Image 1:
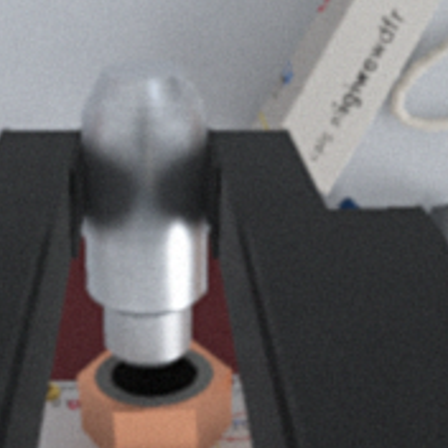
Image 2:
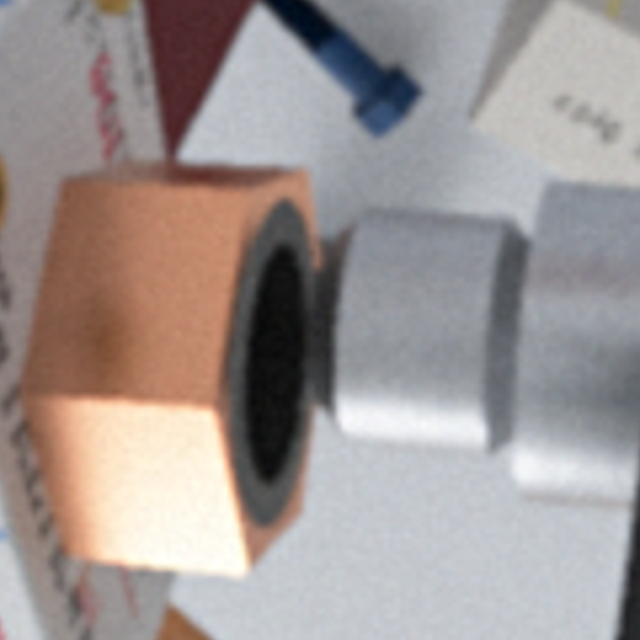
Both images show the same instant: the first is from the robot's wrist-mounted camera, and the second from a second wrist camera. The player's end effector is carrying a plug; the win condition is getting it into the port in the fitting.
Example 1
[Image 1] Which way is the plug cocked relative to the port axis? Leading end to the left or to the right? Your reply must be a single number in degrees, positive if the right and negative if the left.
-1
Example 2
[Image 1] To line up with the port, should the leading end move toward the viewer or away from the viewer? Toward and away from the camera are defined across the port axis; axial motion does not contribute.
toward
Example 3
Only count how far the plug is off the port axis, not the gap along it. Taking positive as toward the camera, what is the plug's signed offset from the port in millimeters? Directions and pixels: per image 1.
-3 mm
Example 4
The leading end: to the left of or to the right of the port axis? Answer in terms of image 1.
left
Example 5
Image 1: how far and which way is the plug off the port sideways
1 mm left
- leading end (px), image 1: (148, 351)
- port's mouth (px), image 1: (154, 373)
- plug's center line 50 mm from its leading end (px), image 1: (143, 89)
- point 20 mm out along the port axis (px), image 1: (149, 277)
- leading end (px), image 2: (328, 322)
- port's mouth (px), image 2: (276, 363)
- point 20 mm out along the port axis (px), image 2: (580, 385)
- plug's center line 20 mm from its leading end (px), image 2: (629, 348)
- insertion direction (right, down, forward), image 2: [-1.00, -0.07, -0.01]
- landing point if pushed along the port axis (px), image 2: (287, 319)
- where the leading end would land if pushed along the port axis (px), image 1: (149, 363)
